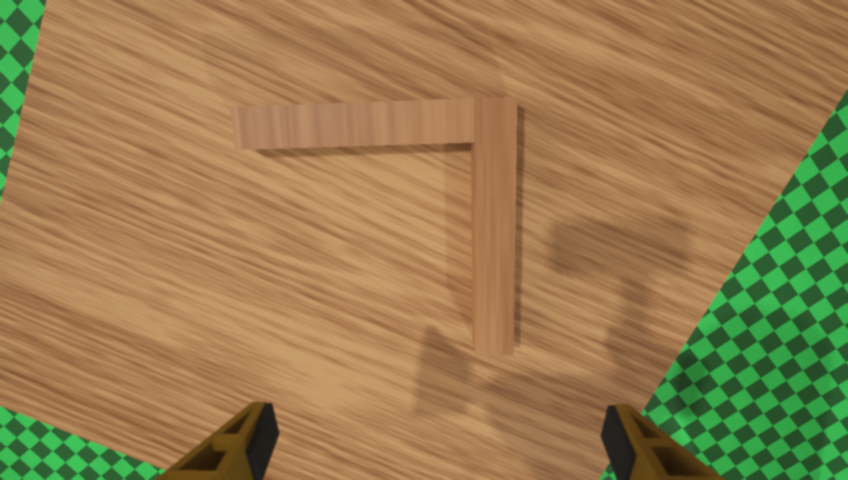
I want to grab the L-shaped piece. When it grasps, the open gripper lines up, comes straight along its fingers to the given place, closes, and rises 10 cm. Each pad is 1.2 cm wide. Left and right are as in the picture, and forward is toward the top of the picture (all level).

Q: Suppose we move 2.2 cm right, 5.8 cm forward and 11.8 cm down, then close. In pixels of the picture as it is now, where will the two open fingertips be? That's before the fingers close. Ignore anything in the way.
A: (393, 174) and (573, 172)

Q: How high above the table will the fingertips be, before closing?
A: 1.1 cm

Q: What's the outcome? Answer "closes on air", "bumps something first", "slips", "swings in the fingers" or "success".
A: success
